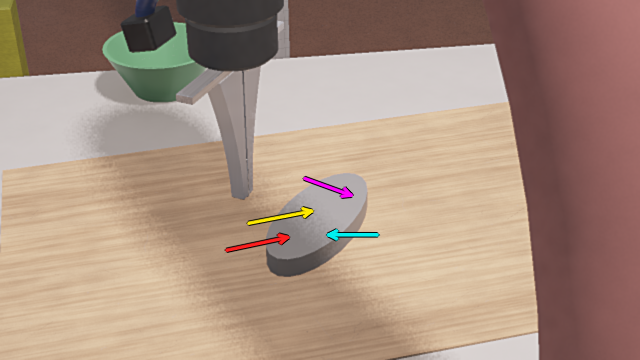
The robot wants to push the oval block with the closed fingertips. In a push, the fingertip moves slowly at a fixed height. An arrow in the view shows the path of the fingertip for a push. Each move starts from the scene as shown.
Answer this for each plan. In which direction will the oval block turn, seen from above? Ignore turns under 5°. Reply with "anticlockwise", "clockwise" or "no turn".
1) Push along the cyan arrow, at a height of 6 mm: clockwise
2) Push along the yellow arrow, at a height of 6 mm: clockwise
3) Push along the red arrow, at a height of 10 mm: anticlockwise
